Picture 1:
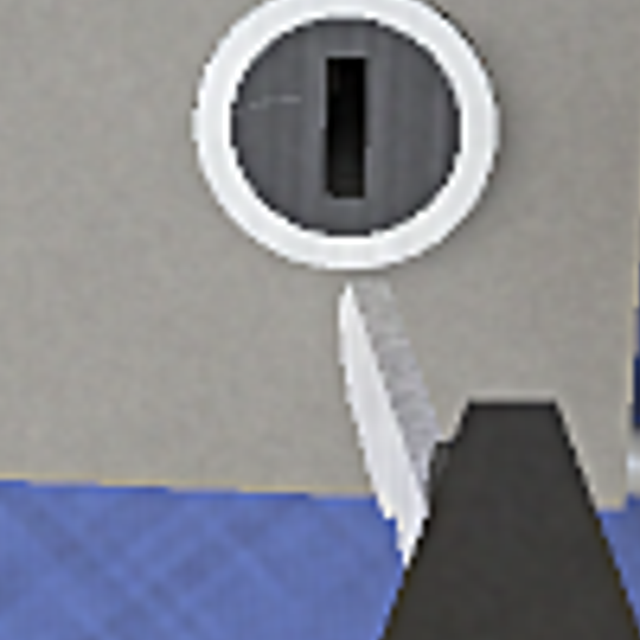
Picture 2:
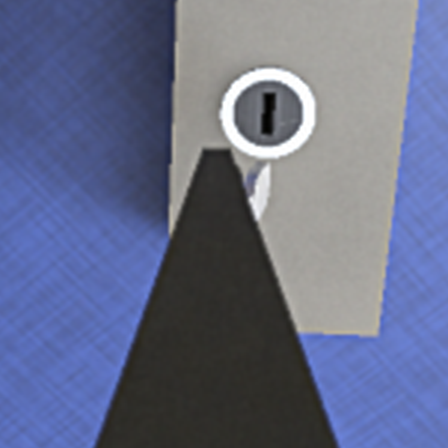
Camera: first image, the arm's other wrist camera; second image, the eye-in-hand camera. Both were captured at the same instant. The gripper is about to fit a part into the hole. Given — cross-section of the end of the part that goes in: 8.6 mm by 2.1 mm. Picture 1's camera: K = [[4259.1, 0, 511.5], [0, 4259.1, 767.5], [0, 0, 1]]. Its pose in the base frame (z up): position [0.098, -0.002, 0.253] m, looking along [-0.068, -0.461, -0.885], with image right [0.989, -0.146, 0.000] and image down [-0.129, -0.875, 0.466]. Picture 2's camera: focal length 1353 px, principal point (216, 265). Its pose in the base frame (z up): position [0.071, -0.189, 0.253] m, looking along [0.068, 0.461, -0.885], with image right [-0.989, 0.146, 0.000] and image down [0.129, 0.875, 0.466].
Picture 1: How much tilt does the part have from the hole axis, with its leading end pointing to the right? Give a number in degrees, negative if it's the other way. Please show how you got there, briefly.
Leading end at (359, 323)
20 mm back along its center line: (419, 500)
If it were straight, that would be at (347, 466)
The difference has a component of 76.1 px to the right
At about 19.11 px/mm, that's 76.1 / 19.11 = 4.0 mm
Its rear end leans asin(4.0 / 20) = 12° that way, so its leading end points to the left
=> -12
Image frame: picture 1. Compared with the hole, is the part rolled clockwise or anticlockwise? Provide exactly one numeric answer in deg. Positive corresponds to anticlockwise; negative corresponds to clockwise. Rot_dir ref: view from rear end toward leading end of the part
3
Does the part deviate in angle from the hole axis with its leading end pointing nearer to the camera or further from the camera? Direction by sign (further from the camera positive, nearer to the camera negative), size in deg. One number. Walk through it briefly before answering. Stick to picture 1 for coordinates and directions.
Leading end at (359, 323)
20 mm back along its center line: (419, 500)
If it were straight, that would be at (347, 466)
The difference has a component of 31.3 px further from the camera
At about 17.48 px/mm, that's 31.3 / 17.48 = 1.8 mm
Its rear end leans asin(1.8 / 20) = 5° that way, so its leading end points nearer to the camera
=> -5
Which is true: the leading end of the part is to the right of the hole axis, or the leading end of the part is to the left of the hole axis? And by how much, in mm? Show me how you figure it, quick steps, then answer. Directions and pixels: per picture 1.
Leading end at (359, 323), hole at (345, 128)
Gap along the axis ≈ 31.3 mm
Pushed straight in, it lands at (375, 137)
Its miss has a component of 29.8 px to the right
Scale that way ≈ 15.94 px/mm
Offset = 29.8 / 15.94 = 1.9 mm
=> right, 1.9 mm
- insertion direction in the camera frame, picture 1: [0.00, -0.47, 0.88]
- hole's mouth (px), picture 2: (268, 113)
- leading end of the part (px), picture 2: (264, 174)
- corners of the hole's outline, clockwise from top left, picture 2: (263, 91), (276, 92), (273, 135), (260, 134)
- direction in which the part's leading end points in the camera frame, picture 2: [0.19, -0.36, 0.91]
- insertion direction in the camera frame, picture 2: [0.00, -0.47, 0.88]
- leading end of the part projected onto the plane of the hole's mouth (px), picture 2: (259, 111)
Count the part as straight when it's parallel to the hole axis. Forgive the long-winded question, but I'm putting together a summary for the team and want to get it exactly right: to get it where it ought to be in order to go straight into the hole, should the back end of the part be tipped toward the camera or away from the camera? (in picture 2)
Away
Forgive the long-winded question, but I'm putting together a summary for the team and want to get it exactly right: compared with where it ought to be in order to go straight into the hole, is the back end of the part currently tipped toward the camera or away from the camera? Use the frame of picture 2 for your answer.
Toward
